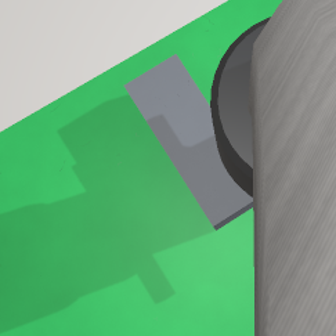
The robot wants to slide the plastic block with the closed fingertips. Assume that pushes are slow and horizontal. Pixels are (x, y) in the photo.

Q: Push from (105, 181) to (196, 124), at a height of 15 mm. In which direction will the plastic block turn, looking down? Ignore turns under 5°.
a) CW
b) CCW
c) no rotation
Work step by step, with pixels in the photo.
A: In the photo, it goes mostly right.
The center of mass is at (197, 146).
The push's line passes above the center of mass.
Pushing right, above the center of mass, turns it clockwise.
Answer: a
